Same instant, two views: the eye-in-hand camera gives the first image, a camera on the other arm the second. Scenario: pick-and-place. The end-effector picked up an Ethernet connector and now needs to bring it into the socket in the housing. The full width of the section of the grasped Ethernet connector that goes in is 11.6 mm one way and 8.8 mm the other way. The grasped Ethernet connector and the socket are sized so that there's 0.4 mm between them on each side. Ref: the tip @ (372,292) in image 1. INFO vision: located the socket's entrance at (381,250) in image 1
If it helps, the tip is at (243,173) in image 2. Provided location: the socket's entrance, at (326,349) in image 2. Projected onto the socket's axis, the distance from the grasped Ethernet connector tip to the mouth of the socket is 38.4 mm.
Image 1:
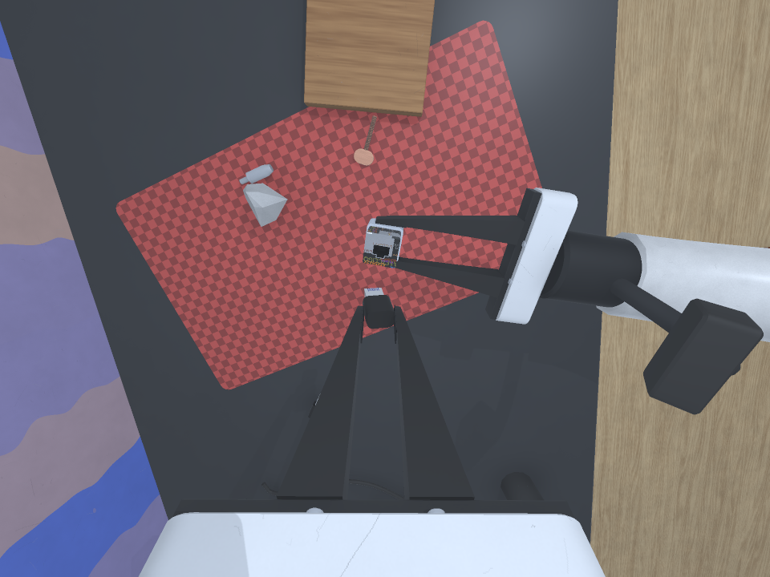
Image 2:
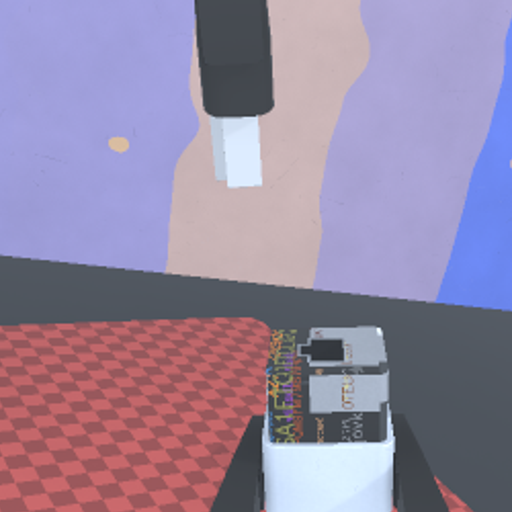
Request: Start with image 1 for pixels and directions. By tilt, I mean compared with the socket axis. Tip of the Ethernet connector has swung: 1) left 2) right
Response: 1

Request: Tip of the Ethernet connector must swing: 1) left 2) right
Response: 2

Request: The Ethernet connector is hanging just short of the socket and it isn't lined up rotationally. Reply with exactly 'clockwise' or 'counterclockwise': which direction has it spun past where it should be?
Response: counterclockwise

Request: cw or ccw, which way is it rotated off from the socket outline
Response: ccw

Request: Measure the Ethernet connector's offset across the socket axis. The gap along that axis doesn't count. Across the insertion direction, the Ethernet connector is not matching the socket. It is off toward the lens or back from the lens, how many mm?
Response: Back from the lens, 16.1 mm.

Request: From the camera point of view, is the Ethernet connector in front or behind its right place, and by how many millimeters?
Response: Behind, 16.1 mm
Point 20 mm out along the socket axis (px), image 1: (378,260)
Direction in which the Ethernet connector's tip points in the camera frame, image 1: [-0.18, -0.47, 0.86]
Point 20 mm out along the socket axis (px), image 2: (325,261)
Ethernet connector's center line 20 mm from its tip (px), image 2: (235,72)
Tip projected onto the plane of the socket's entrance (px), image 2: (253,350)
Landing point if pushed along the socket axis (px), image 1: (378,269)
